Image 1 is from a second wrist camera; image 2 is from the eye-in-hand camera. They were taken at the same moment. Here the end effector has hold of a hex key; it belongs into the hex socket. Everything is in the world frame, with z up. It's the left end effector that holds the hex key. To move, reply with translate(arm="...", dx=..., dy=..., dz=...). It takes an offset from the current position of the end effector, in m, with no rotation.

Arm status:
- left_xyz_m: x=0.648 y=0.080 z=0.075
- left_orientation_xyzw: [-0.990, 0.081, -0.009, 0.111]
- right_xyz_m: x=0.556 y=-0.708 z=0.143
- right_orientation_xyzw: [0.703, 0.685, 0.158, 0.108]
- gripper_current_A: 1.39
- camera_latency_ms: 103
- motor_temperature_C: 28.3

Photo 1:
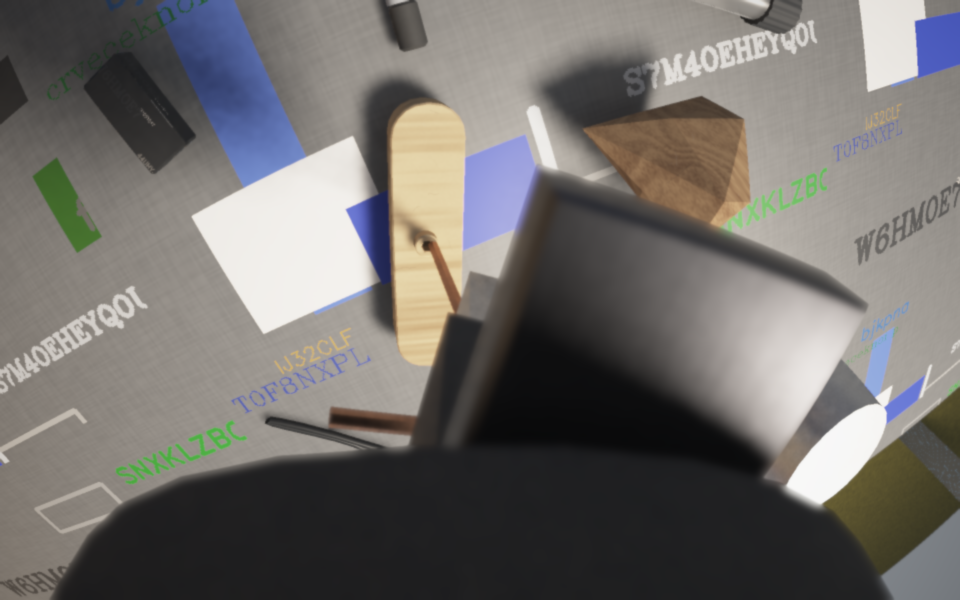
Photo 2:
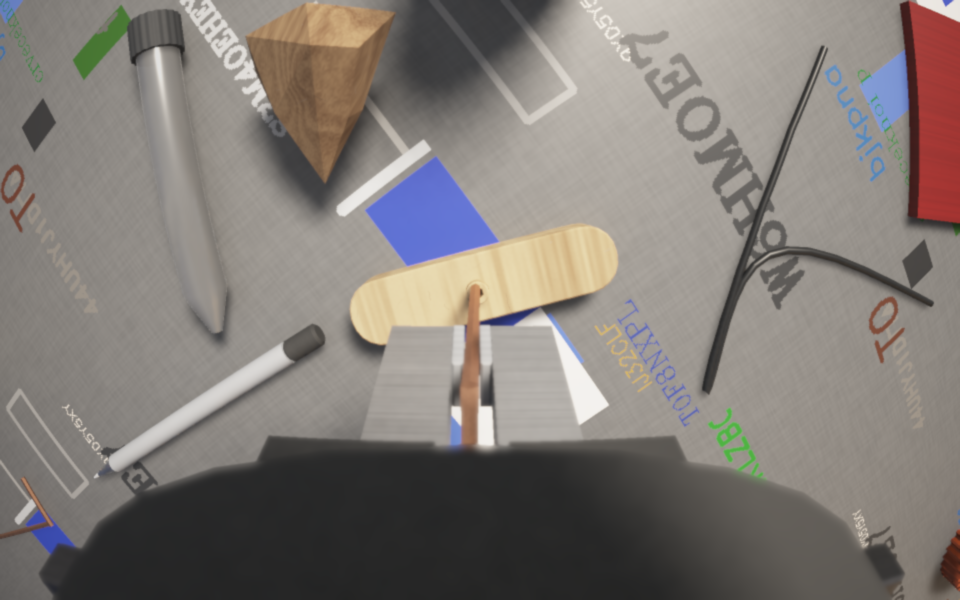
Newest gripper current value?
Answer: 1.39 A
